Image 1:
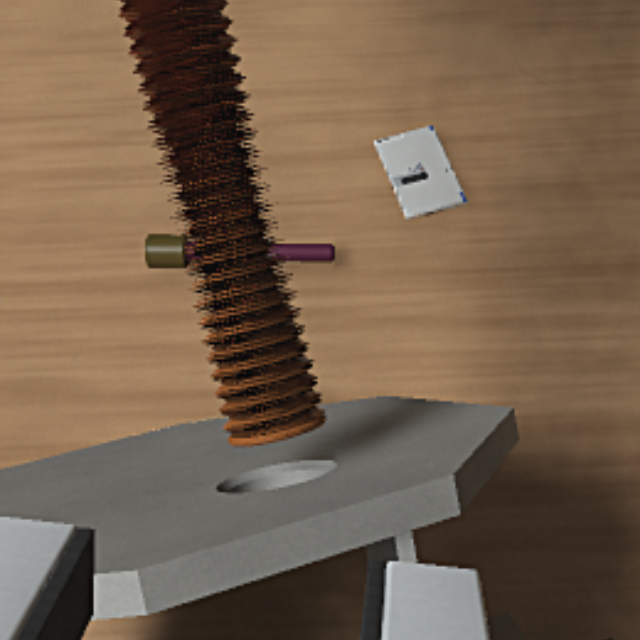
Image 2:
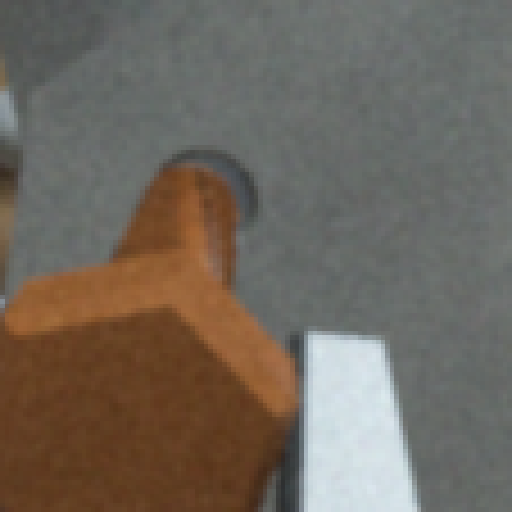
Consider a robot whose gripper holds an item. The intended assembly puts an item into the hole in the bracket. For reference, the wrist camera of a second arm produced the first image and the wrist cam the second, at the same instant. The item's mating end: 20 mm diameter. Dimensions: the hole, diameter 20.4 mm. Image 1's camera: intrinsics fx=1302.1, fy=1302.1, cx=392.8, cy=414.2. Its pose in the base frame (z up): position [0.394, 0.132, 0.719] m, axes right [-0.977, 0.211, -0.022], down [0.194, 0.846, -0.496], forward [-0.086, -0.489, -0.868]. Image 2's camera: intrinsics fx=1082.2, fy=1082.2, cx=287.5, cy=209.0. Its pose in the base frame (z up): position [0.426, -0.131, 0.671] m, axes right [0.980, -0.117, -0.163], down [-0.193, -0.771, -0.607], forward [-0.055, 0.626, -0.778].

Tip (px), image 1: (278, 433)
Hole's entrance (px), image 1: (276, 475)
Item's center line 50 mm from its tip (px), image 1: (213, 171)
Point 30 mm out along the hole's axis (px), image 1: (245, 321)
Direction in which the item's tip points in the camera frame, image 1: [0.22, 0.96, 0.17]
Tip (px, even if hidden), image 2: (189, 210)
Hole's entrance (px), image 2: (203, 203)
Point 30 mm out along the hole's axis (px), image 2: (188, 238)
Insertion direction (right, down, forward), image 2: [0.01, -0.22, 0.97]
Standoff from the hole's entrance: 8.2 mm
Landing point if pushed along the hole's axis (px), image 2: (193, 202)
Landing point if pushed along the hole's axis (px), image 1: (286, 474)

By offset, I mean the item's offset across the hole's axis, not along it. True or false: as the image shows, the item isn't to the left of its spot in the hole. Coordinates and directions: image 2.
False

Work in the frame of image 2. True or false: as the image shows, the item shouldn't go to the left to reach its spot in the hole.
True
